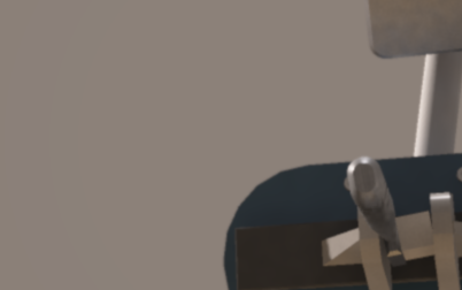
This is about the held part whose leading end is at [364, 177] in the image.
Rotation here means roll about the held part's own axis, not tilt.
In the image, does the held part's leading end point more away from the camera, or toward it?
Toward

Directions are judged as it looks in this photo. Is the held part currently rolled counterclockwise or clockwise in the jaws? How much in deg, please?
Counterclockwise, 7°

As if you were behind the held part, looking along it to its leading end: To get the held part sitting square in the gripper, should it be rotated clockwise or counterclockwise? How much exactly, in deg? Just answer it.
Counterclockwise, 7°
